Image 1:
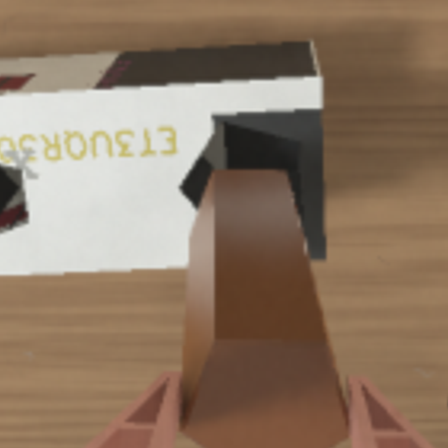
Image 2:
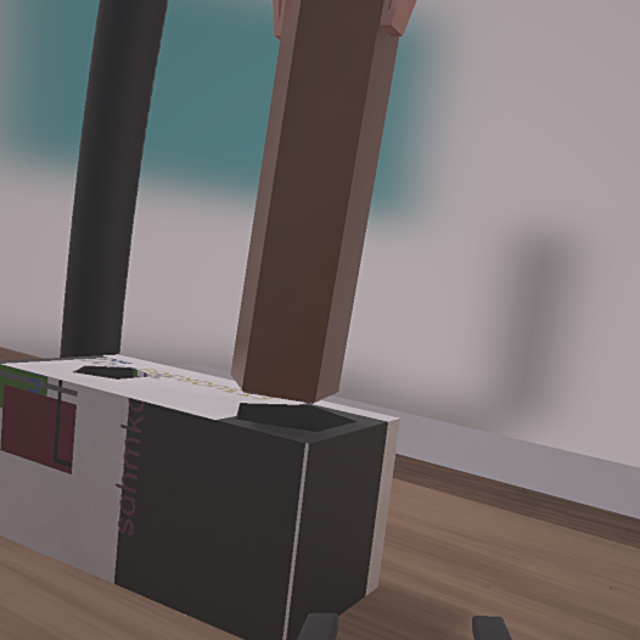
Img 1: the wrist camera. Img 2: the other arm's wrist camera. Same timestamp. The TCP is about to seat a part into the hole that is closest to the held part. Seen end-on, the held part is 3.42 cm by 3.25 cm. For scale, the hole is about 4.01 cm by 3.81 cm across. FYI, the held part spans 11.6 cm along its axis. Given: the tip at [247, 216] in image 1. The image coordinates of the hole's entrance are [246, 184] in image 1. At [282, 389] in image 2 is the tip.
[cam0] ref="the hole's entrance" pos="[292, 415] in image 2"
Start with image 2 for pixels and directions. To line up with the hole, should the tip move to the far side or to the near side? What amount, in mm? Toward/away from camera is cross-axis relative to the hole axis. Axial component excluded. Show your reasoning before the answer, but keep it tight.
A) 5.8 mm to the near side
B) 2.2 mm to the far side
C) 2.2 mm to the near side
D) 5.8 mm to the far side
Image 2: tip at [282, 389], hole at [292, 415]
Image 1: tip at [247, 216], hole at [246, 184]
Let g be the gap along the axis, d the offset away from image 2's camera, and s the offset to the right in image 2
s ≈ -3.8 mm
In image 2 it looks 7.6 mm out along the axis: 0.98 g + 0.21 d = 7.6
In image 1 it looks 9.2 mm out along the axis: 0.3 g - 0.72 d - 0.62 s = 9.2
Solving: g = 9.0 mm, d = -5.8 mm
So: D
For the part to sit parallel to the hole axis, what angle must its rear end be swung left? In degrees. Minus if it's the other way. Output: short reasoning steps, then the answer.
Tip at [282, 389]
50 mm back along its center line: [308, 226]
If it were straight, that would be at [300, 225]
The difference has a component of 8.0 px right
At about 3.39 px/mm, that's 8.0 / 3.39 = 2.4 mm
Its rear end leans asin(2.4 / 50) = 3° that way, so its tip points left
So: +3
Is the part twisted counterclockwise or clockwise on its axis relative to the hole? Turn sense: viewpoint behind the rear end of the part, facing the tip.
Counterclockwise
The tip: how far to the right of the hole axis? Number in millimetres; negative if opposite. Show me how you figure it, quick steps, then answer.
Tip at [282, 389], hole at [292, 415]
Gap along the axis ≈ 9.0 mm
Pushed straight in, it lands at [279, 418]
Its miss has a component of 12.4 px left
Scale that way ≈ 3.22 px/mm
Offset = 12.4 / 3.22 = 3.9 mm
So: -3.9
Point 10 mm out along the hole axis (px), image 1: [246, 195]
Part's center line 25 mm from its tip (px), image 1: [250, 245]
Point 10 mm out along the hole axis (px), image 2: [295, 384]
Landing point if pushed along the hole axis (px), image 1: [248, 206]
